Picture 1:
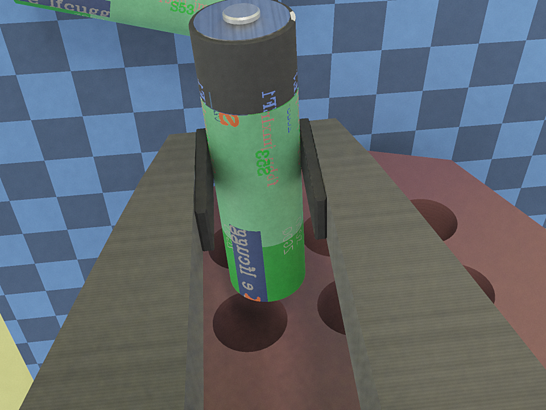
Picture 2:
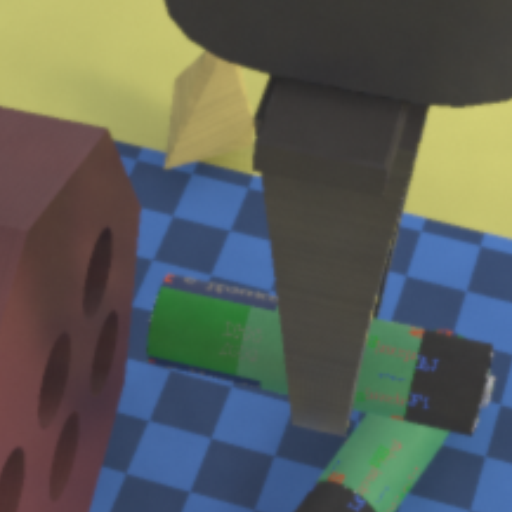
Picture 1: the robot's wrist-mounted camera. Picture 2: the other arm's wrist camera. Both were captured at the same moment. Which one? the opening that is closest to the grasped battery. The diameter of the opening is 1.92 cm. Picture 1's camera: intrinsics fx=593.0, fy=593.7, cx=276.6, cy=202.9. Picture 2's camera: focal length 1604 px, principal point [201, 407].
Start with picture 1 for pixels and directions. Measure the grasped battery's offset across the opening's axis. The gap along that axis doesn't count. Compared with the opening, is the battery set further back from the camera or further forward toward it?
Further back

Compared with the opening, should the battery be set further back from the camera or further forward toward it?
Further forward

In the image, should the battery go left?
Yes
